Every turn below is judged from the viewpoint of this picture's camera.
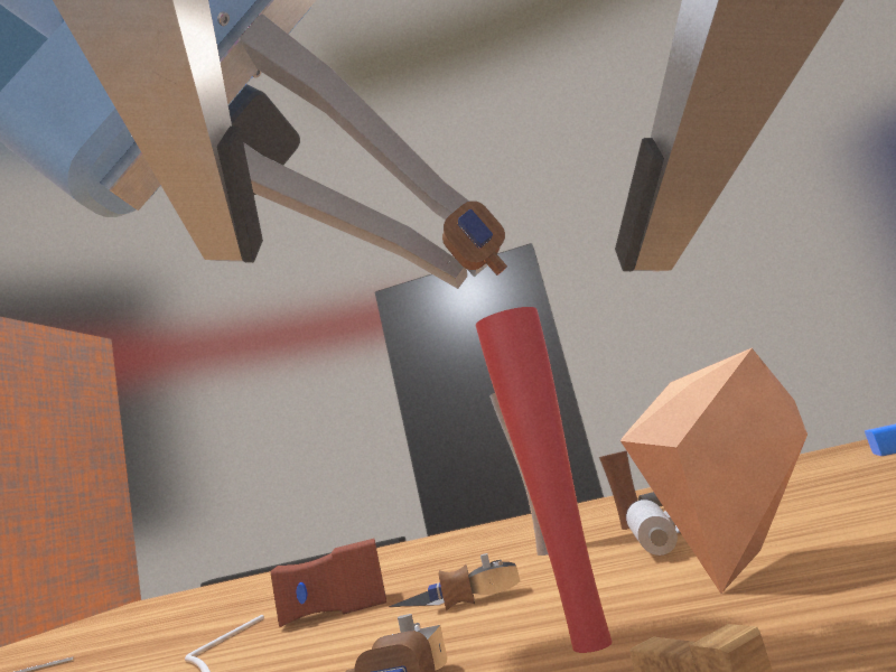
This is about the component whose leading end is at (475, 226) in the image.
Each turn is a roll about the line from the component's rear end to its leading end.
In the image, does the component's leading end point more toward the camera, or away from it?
Toward
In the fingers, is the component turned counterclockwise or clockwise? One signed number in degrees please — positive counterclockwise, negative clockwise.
-12.8
